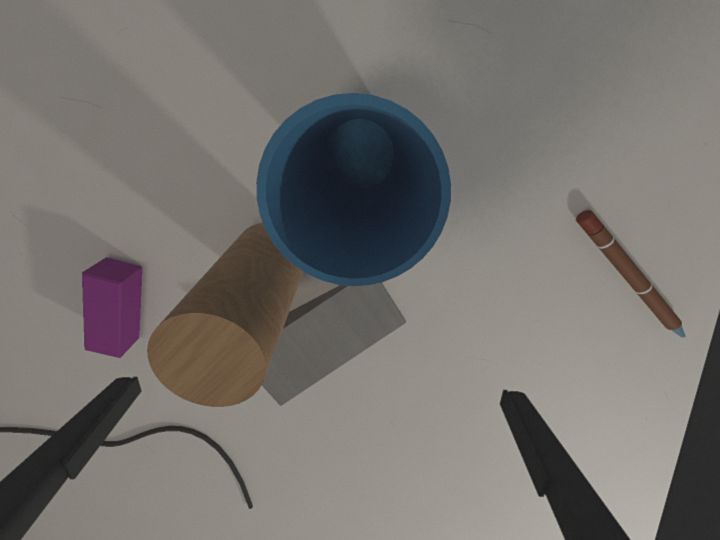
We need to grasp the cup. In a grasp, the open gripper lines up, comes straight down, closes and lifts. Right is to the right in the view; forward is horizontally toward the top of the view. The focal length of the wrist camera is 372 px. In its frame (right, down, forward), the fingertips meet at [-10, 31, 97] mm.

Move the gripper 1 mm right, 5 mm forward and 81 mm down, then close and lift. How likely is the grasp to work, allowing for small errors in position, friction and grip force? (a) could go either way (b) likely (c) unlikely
c

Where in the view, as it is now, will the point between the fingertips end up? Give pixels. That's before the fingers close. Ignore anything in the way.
[342, 252]
